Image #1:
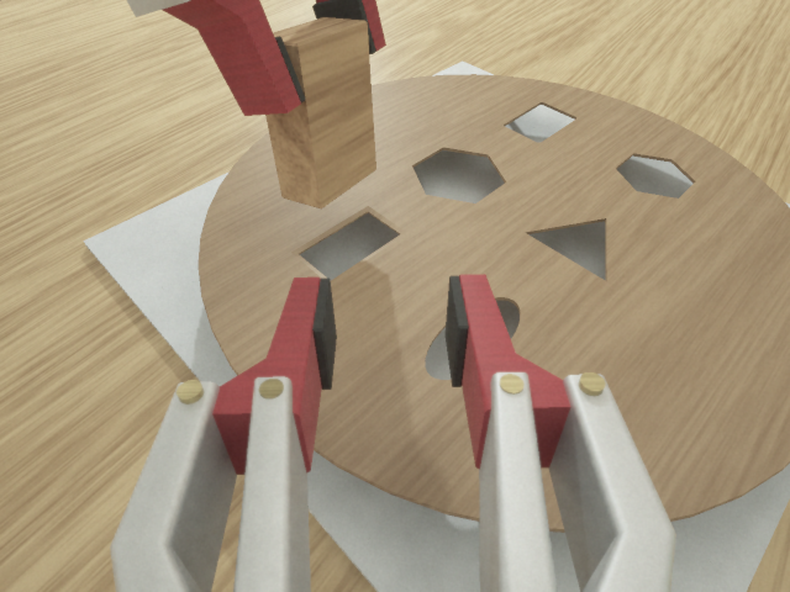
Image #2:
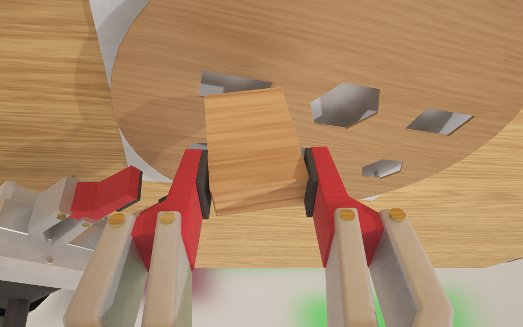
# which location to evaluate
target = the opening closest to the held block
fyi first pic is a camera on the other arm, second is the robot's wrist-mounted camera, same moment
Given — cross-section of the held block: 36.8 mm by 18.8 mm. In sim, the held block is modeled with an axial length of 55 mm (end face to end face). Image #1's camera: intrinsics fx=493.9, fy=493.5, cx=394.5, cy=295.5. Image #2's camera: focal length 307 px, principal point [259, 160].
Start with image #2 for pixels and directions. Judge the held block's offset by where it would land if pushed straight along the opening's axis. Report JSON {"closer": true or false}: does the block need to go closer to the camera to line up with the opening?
{"closer": false}
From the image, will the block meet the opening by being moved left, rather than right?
Yes
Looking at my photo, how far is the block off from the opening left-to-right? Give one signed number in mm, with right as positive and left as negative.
+5.0 mm
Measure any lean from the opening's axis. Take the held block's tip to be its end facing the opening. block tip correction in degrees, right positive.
7
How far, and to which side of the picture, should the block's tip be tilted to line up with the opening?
7° to the right
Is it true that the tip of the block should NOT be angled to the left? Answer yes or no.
yes
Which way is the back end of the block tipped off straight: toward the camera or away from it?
The back end is tipped toward the camera.
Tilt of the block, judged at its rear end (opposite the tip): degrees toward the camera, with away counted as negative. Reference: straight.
9°
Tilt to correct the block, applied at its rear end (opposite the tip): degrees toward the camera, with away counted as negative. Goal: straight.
-9°
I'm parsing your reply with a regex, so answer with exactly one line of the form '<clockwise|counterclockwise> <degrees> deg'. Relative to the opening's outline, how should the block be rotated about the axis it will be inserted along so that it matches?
clockwise 14 deg
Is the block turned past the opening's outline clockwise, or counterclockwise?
counterclockwise
